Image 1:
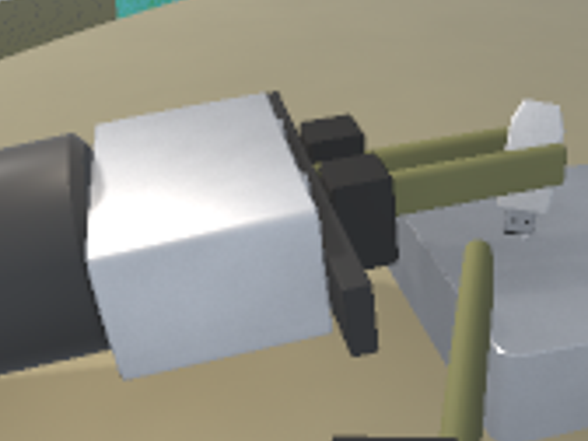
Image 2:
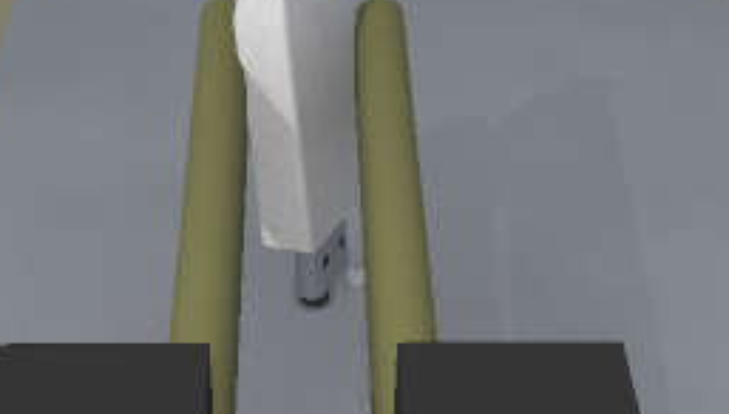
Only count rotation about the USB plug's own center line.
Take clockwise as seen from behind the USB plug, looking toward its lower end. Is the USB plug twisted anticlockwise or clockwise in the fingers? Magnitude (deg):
Clockwise, 25.7°
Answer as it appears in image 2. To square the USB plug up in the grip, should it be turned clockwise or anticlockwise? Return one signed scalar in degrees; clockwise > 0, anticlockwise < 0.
-25.7
